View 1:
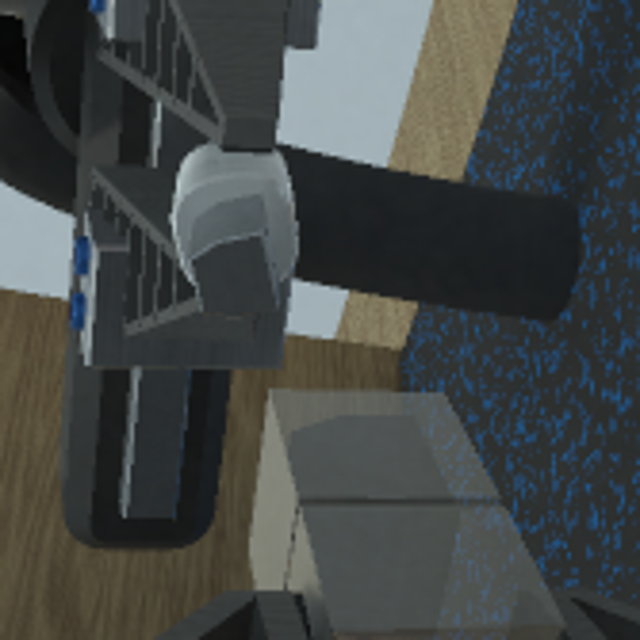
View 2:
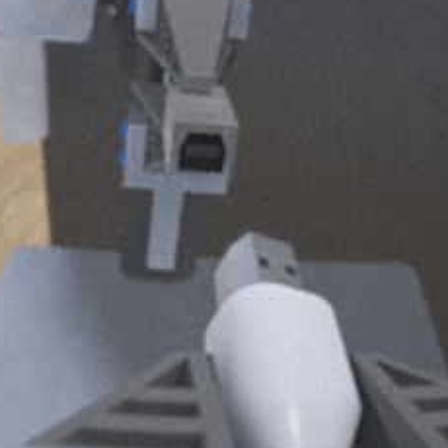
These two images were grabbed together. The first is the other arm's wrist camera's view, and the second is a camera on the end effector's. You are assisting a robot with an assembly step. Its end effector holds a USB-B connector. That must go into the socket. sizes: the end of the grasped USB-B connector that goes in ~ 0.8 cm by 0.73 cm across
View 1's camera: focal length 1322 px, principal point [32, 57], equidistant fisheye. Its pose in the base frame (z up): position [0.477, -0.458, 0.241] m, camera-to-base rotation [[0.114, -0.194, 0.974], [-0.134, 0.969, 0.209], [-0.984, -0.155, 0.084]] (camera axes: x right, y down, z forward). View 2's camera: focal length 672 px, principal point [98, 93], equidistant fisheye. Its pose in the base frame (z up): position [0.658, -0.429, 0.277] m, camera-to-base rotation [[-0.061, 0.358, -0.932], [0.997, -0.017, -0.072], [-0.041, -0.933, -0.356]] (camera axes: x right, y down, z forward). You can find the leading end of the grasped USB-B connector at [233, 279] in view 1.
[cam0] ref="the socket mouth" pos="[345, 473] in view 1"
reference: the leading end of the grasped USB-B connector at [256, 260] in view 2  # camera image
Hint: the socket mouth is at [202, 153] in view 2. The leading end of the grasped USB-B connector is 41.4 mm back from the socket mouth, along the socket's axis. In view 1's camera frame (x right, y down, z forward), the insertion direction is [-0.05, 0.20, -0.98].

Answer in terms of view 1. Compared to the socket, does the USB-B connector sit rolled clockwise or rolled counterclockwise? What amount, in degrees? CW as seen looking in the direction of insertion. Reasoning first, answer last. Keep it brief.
Across its leading end, its midline runs from [194, 287] to [272, 271]
Matched to the socket, that would run from [194, 276] to [272, 282]
So it's rolled about 17° clockwise
=> clockwise, 17°
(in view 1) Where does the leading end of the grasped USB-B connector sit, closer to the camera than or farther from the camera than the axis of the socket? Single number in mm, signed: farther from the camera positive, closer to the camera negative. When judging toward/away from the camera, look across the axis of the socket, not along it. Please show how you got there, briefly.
View 1: leading end at [233, 279], socket at [345, 473]
View 2: leading end at [256, 260], socket at [202, 153]
Let g be the gap along the axis, d the offset away from view 1's camera, and s the offset to the right in view 1
s ≈ -3.8 mm
In view 1 it looks 20.4 mm out along the axis: 0.53 g - 0.85 d - 0.04 s = 20.4
In view 2 it looks 14.3 mm out along the axis: 0.39 g + 0.58 d + 0.72 s = 14.3
Solving: g = 41.0 mm, d = 1.8 mm
=> 1.8
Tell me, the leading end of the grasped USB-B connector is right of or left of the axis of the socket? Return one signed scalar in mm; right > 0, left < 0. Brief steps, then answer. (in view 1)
Leading end at [233, 279], socket at [345, 473]
Gap along the axis ≈ 41.4 mm
Pushed straight in, it lands at [293, 513]
Its miss has a component of 60.6 px left
Scale that way ≈ 15.88 px/mm
Offset = 60.6 / 15.88 = 3.8 mm
=> -3.8
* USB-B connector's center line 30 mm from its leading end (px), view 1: [236, 183]
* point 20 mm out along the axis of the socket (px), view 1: [301, 345]
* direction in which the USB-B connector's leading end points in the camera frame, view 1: [-0.16, 0.20, -0.97]
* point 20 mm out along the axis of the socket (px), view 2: [213, 202]
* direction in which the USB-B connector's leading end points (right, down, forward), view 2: [0.08, -0.40, 0.91]
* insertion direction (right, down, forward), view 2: [0.06, -0.30, 0.95]
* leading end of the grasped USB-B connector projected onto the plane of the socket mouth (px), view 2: [221, 138]
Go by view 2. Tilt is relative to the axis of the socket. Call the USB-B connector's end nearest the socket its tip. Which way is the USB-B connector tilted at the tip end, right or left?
Right
